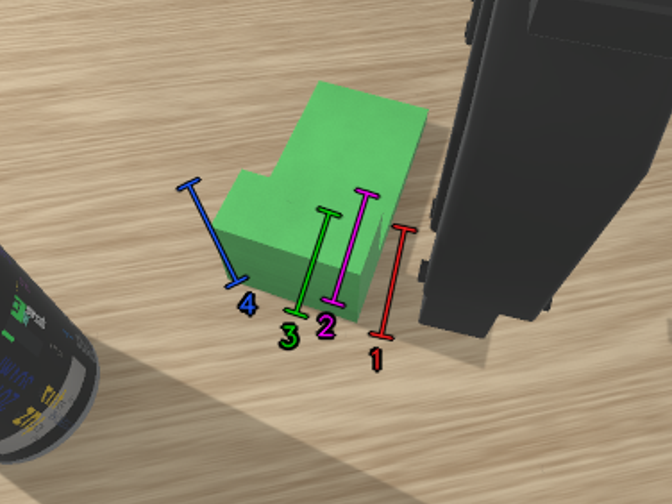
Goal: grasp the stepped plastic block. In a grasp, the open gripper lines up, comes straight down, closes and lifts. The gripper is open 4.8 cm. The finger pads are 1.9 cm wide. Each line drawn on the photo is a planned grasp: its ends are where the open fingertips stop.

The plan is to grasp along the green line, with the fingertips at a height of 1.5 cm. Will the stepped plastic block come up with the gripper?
Yes.
